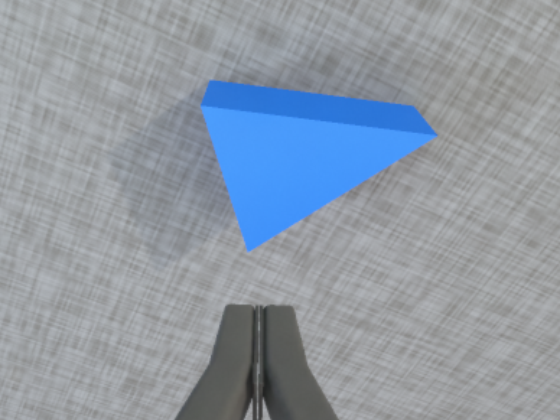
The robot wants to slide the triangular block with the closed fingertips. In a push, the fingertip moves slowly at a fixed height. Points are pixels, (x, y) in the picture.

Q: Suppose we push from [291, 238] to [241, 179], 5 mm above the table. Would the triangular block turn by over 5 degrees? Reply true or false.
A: true
